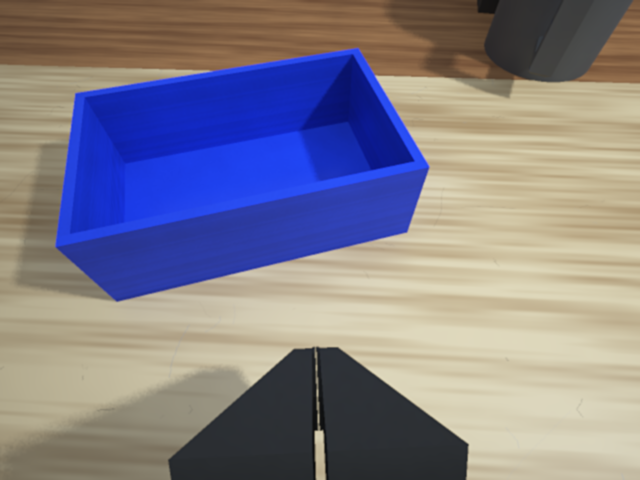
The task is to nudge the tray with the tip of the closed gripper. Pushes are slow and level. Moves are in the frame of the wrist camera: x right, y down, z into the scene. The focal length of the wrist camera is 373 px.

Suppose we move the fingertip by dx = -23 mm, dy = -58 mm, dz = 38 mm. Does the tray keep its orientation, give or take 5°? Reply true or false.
true

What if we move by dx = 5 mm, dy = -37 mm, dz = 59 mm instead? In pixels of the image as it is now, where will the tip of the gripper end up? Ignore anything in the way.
(329, 232)

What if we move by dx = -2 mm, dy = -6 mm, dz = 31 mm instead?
(311, 315)

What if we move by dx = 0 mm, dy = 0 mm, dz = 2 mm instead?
(316, 358)

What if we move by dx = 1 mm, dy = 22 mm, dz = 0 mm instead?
(321, 440)

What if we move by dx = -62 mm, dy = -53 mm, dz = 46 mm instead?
(163, 192)

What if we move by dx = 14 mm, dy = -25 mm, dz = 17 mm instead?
(359, 265)
